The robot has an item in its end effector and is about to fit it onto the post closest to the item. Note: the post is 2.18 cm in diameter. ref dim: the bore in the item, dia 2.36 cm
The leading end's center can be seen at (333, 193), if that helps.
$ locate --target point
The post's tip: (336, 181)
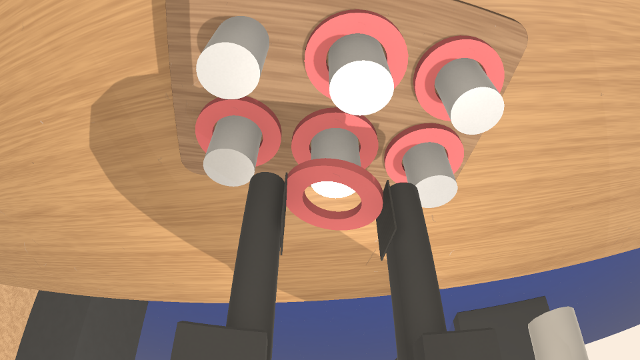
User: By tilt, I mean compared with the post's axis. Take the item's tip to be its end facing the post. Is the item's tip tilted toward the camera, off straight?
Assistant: Yes.
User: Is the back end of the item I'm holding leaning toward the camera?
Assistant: No.
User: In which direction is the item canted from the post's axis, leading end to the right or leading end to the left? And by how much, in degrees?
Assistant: Right, 9°
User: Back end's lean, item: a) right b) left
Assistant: b
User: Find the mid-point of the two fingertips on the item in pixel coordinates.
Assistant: (334, 194)
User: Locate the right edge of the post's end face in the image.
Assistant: (362, 180)
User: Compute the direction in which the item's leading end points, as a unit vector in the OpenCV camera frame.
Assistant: [0.17, -0.74, 0.65]
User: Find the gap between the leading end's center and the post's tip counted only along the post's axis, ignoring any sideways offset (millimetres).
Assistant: 7.6 mm
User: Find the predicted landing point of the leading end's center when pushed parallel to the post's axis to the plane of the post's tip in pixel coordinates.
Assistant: (332, 180)
